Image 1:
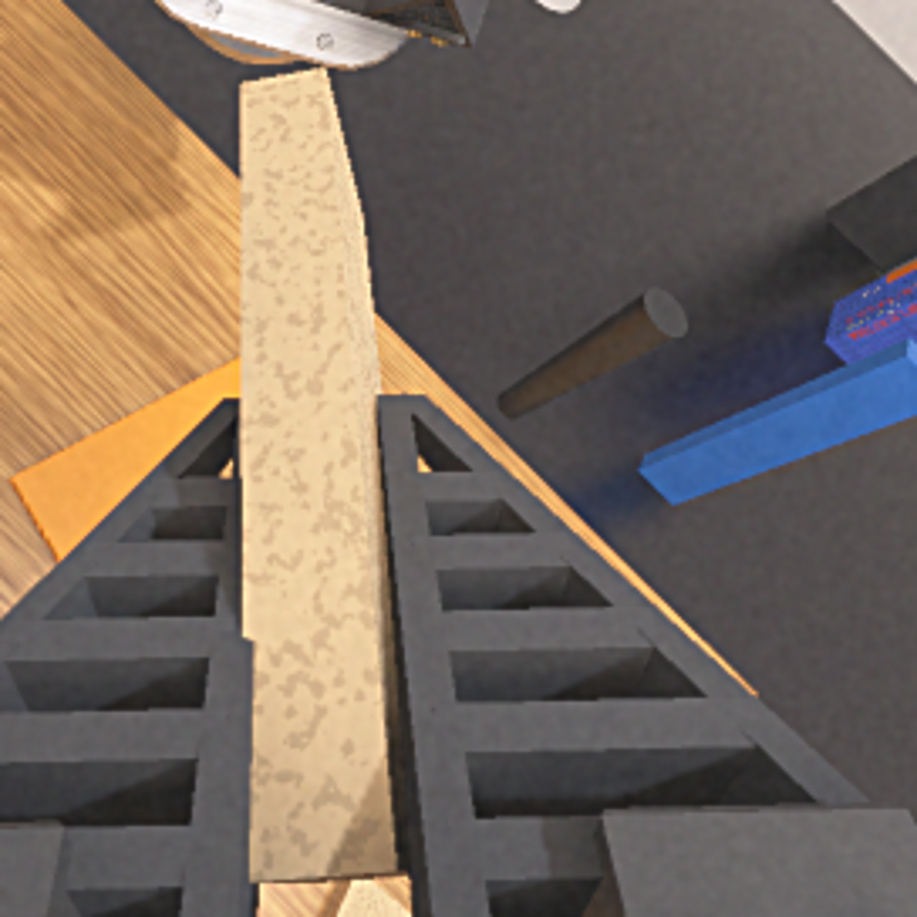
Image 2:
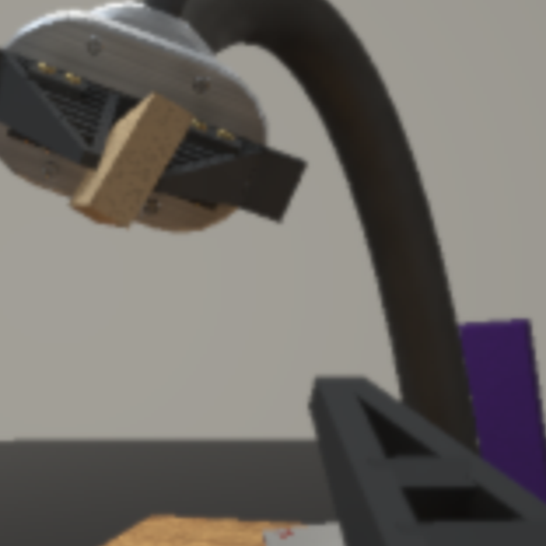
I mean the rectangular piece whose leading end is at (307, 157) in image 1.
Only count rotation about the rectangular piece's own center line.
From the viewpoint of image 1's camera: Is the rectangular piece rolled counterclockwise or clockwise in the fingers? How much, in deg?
11° counterclockwise

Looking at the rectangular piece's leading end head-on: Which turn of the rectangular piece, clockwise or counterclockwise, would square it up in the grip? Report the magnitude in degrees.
11° counterclockwise

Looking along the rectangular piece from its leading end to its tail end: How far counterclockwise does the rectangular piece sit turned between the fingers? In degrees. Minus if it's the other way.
-11

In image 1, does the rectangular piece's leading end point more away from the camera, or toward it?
away

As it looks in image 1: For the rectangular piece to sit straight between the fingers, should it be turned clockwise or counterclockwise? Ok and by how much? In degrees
11° clockwise
